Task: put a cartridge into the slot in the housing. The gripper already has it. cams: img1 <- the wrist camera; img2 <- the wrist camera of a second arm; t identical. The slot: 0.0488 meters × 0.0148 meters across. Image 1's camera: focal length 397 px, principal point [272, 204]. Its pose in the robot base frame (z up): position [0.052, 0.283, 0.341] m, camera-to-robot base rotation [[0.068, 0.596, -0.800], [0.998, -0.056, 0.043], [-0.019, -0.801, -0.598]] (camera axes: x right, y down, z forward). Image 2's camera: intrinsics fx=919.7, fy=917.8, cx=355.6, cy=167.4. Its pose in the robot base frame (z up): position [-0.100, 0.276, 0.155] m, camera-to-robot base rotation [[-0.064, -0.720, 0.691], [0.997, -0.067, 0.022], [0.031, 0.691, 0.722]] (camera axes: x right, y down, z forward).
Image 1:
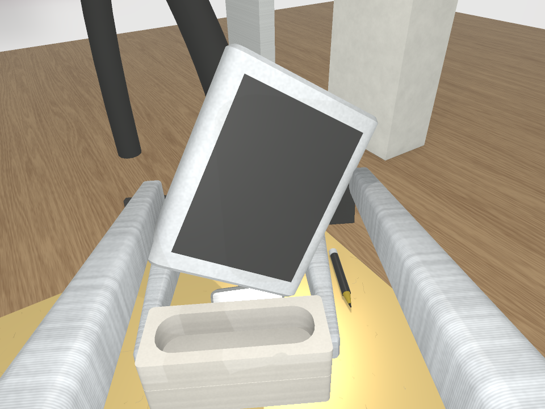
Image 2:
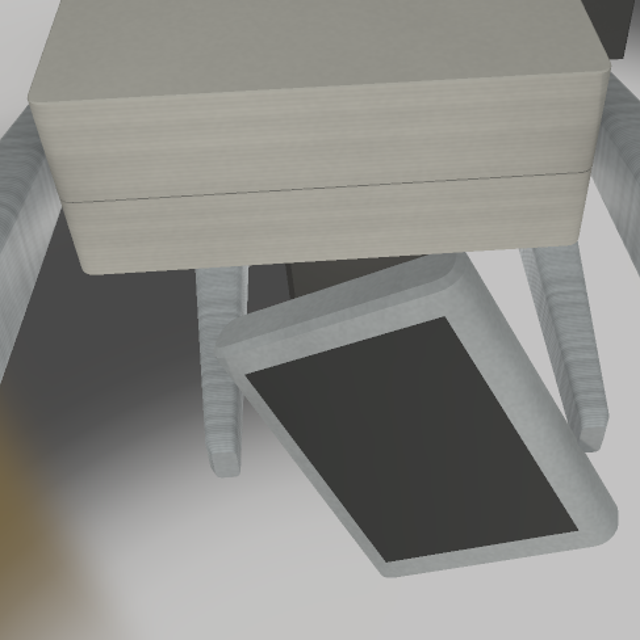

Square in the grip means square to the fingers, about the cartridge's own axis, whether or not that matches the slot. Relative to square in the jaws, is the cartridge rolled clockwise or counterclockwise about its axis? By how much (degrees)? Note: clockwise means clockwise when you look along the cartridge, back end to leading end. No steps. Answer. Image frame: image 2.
counterclockwise, 19°
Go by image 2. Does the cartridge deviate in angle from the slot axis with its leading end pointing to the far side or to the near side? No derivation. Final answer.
far side
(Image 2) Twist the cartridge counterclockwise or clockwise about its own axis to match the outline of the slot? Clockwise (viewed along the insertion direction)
clockwise
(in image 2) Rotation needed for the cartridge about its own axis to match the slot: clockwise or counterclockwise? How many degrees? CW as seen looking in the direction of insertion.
clockwise, 14°
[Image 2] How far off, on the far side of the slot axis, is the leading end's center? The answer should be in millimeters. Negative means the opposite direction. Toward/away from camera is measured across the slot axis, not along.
4.3
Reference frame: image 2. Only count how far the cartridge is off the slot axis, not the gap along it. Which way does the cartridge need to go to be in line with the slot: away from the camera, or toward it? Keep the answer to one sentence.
It needs to go toward the camera.
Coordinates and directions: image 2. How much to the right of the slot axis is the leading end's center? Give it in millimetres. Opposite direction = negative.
-0.8
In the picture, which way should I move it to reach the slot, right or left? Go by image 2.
right
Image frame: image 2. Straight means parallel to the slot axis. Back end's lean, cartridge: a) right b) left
a
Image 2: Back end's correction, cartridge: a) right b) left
b
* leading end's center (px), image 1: [223, 276]
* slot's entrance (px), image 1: [235, 328]
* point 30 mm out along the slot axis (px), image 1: [225, 250]
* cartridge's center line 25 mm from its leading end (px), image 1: [261, 191]
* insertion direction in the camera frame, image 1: [0.04, 0.85, 0.52]
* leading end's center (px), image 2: [329, 300]
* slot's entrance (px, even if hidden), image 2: [328, 192]
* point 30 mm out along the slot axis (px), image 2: [337, 346]
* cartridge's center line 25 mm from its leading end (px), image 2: [411, 421]
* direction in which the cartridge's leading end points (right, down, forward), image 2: [-0.49, -0.79, -0.35]
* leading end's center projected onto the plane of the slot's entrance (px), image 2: [320, 169]
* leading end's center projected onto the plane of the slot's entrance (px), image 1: [232, 339]
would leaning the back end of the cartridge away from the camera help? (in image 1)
no
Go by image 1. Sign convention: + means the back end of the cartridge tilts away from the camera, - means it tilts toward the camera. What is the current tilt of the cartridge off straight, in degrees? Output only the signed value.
+15
